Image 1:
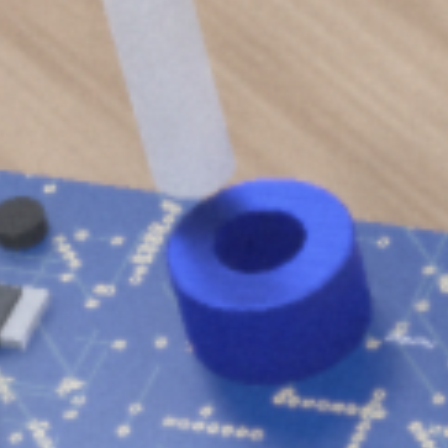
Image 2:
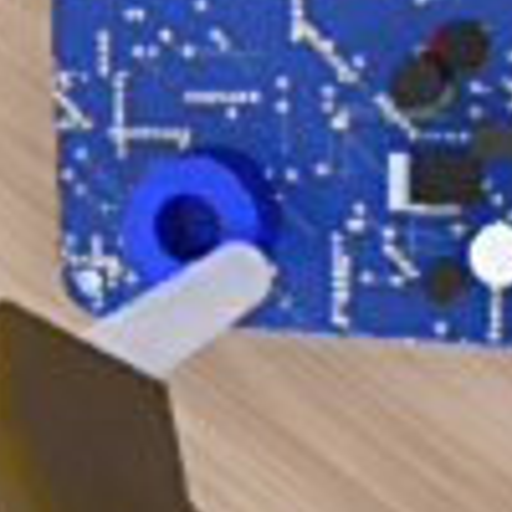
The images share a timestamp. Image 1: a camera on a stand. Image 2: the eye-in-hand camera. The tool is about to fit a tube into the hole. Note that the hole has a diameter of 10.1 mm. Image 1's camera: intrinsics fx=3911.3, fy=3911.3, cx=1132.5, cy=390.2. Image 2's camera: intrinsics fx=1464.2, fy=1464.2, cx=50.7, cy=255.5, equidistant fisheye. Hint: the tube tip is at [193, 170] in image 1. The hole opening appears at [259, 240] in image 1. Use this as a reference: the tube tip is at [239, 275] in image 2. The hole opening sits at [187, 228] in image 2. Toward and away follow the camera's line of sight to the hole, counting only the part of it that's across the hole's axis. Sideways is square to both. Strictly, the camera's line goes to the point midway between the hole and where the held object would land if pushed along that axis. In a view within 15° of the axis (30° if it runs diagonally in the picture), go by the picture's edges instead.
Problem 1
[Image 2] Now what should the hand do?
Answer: Shift the tube 9.1 mm toward the top of the picture and 4.7 mm to the far side. Then guide it straight in.
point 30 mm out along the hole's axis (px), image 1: [205, 29]
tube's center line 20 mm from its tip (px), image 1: [155, 29]
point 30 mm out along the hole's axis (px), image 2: [99, 274]
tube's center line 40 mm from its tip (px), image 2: [124, 353]
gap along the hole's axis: 4.0 mm
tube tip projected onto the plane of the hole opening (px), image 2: [248, 269]
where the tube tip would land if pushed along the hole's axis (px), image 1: [201, 197]

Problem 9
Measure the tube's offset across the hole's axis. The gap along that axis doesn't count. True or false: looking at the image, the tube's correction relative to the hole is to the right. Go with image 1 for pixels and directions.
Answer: True
